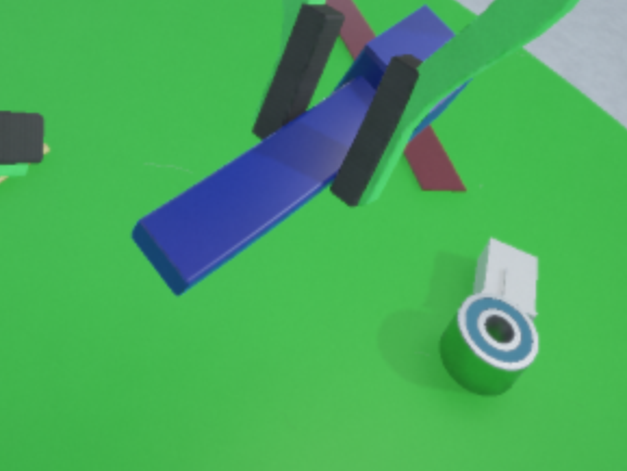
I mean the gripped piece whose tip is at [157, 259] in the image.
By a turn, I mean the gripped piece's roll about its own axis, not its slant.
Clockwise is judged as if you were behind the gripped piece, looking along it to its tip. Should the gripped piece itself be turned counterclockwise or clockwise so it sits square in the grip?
Clockwise
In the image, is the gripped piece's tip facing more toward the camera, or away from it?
Toward
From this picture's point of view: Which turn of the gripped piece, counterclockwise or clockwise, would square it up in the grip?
Counterclockwise
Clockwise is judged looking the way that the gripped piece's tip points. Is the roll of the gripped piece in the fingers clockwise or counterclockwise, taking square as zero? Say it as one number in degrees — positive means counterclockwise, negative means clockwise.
18.3
